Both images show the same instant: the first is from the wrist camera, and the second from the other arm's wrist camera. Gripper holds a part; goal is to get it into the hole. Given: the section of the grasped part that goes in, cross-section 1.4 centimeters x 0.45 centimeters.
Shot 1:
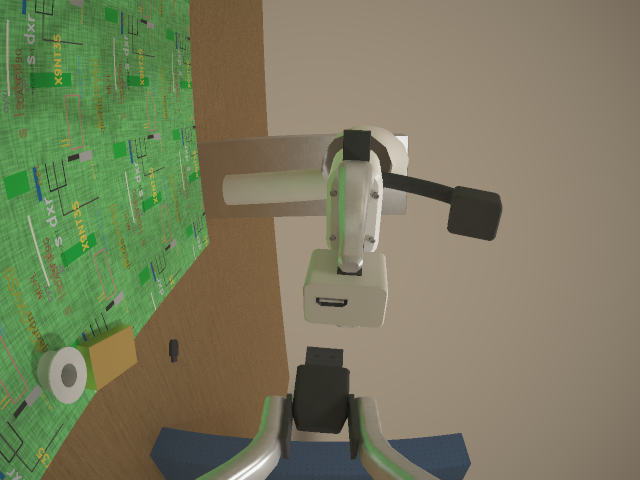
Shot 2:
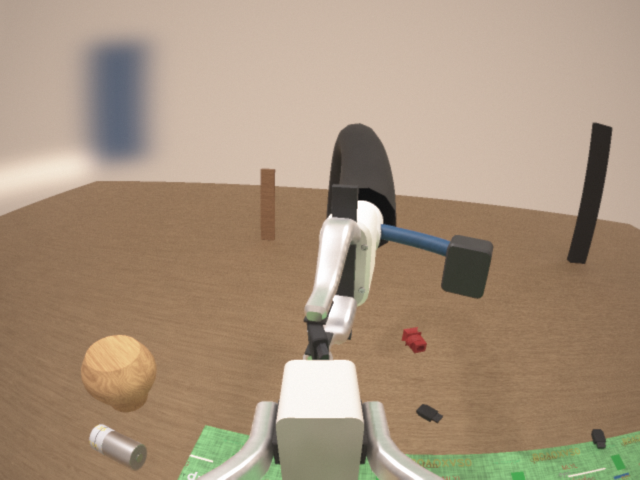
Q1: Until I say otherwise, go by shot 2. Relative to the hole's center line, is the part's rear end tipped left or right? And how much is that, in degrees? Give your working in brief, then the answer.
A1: Leading end at (325,366)
30 mm back along its center line: (314,331)
If it were straight, that would be at (324,333)
The difference has a component of 10.3 px left
At about 1.9 px/mm, that's 10.3 / 1.9 = 5.4 mm
Its rear end leans asin(5.4 / 30) = 10° that way, so its leading end points right
Answer: Left, 10°

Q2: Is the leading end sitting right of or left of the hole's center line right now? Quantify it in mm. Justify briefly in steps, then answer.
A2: Leading end at (325,366), hole at (325,410)
Gap along the axis ≈ 29.5 mm
Pushed straight in, it lands at (326,410)
Its miss has a component of 0.3 px right
Scale that way ≈ 2.62 px/mm
Offset = 0.3 / 2.62 = 0.1 mm
Answer: Right, 0.1 mm

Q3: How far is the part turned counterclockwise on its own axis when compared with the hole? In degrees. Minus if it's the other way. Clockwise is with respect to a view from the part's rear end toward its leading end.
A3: -4

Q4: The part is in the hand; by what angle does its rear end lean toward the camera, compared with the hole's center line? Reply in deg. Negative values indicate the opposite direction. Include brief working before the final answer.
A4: Leading end at (325,366)
30 mm back along its center line: (314,331)
If it were straight, that would be at (324,333)
The difference has a component of 2.1 px toward the camera
At about 1.61 px/mm, that's 2.1 / 1.61 = 1.3 mm
Its rear end leans asin(1.3 / 30) = 2° that way, so its leading end points away from the camera
Answer: 2
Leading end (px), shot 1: (324,350)
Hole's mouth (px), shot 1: (331,302)
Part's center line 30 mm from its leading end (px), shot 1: (319,422)
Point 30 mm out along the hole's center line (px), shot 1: (324,351)
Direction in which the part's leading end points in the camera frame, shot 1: [0.07, -0.65, 0.76]
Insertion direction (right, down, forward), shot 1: [0.11, -0.50, 0.86]
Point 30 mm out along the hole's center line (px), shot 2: (324,366)
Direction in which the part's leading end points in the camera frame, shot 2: [0.18, 0.30, -0.94]
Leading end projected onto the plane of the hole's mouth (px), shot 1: (331,302)

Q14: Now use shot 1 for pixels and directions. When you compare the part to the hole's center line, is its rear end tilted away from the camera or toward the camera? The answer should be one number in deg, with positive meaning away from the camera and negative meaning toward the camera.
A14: 10

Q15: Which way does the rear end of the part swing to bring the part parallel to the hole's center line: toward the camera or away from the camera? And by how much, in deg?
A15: Toward, 10°
